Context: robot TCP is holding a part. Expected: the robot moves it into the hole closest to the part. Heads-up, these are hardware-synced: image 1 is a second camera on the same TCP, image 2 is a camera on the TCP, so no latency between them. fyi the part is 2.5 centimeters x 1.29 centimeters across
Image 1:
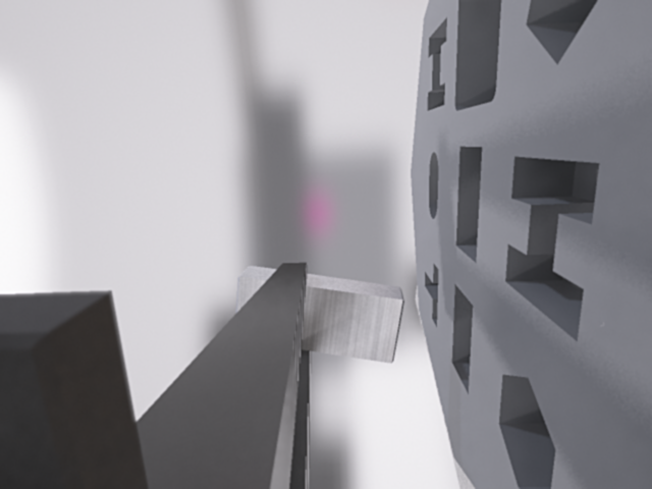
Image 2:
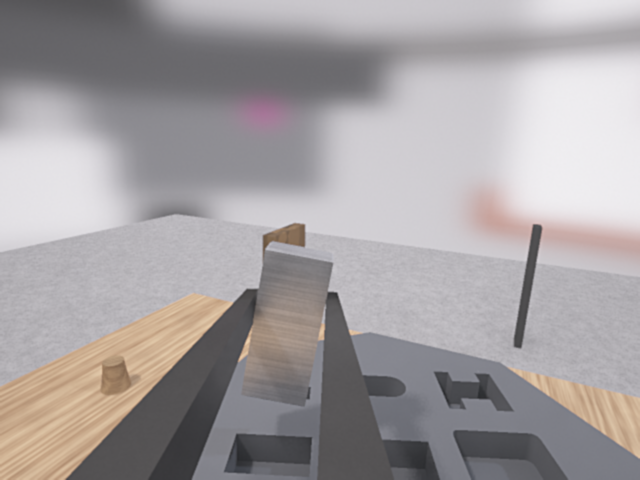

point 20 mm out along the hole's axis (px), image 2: [270, 409]
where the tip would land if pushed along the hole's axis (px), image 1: [453, 323]
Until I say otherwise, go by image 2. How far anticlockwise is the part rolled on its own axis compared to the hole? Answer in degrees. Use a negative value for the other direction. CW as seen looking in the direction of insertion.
0.0
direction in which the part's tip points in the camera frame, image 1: [0.99, 0.13, -0.07]
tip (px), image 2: [274, 392]
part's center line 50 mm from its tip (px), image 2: [296, 274]
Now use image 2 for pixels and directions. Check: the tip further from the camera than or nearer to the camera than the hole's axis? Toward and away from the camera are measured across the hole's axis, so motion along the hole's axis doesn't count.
further
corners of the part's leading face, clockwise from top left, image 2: [249, 379], [304, 389], [302, 406], [243, 395]
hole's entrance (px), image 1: [461, 336]
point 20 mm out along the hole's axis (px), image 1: [402, 338]
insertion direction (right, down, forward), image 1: [1.00, -0.03, -0.04]
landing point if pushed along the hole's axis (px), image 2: [274, 435]
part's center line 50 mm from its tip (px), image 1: [265, 305]
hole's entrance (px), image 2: [270, 453]
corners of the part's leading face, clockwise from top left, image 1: [401, 289], [404, 301], [394, 360], [392, 345]
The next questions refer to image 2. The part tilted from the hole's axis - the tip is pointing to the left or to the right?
left
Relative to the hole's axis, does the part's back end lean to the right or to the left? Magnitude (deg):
right, 9.3°
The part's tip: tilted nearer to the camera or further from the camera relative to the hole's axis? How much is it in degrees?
nearer, 2.5°
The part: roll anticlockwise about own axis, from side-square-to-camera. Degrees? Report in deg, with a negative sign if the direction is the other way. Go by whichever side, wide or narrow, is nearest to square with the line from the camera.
-2.0
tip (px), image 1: [397, 324]
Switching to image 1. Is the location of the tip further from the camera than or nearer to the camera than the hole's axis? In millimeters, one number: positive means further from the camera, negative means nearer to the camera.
8.6
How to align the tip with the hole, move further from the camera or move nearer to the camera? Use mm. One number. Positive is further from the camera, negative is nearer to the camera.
-8.6
